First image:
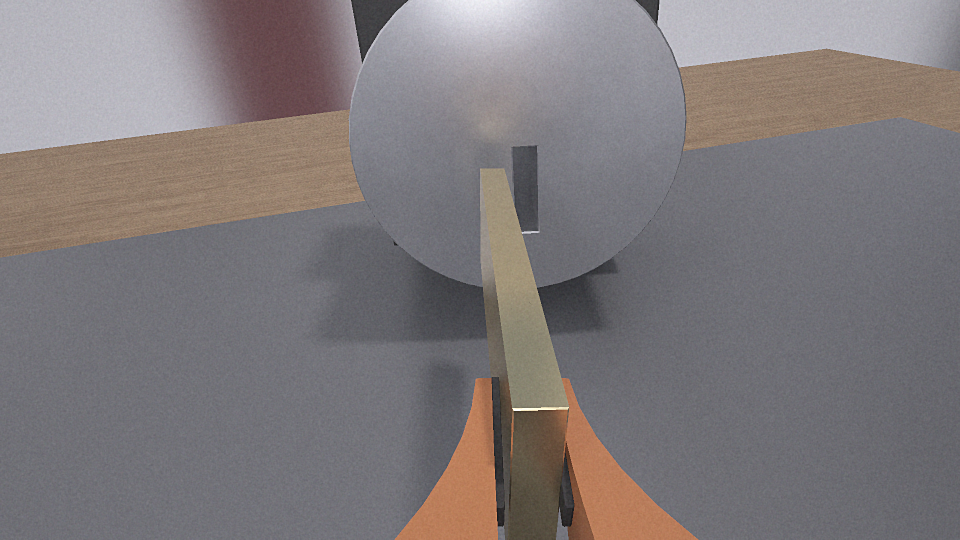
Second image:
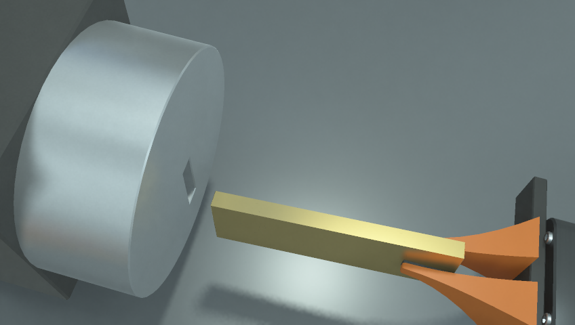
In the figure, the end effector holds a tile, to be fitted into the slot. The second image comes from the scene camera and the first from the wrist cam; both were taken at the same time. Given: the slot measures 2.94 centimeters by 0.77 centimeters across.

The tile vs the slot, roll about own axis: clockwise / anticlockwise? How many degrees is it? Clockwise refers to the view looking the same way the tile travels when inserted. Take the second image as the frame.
4.1 degrees clockwise
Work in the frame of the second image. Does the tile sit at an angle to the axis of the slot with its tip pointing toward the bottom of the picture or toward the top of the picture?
down
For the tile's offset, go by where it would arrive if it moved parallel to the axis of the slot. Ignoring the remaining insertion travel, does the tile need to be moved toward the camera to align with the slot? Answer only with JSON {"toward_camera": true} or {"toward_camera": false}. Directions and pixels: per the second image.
{"toward_camera": false}
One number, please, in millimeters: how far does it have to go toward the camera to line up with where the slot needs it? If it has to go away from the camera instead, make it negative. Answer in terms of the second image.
-4.2 mm
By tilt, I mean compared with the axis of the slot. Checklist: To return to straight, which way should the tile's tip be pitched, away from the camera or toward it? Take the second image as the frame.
The tip should be pitched 2.2° toward the camera.
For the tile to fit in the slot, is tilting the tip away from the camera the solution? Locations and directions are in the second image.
No
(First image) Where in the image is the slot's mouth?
(526, 191)
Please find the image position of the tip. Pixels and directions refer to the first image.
(491, 214)
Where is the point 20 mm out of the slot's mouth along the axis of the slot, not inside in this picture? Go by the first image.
(531, 218)
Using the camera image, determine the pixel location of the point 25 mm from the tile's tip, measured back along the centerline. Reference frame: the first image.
(497, 250)
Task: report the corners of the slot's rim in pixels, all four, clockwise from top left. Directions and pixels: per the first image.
(512, 148), (537, 146), (538, 231), (515, 232)
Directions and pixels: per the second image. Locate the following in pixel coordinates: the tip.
(215, 214)
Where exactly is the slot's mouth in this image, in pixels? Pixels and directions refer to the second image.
(189, 181)
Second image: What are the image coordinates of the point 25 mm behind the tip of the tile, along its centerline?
(274, 227)
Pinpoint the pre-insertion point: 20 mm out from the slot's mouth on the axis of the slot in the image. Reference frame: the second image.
(234, 193)
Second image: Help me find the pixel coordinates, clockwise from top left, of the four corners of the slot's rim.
(189, 157), (195, 188), (189, 203), (183, 173)
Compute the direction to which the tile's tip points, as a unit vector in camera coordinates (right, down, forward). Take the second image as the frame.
[-0.98, -0.19, 0.11]
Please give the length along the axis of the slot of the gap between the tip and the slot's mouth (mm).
15.6
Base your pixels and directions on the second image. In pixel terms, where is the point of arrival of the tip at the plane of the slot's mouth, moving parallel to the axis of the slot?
(180, 205)
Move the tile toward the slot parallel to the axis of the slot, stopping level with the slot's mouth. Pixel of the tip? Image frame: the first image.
(490, 194)
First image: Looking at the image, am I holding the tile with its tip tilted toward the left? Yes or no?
Yes
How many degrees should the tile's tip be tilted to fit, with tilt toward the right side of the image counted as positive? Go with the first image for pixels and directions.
2.7°
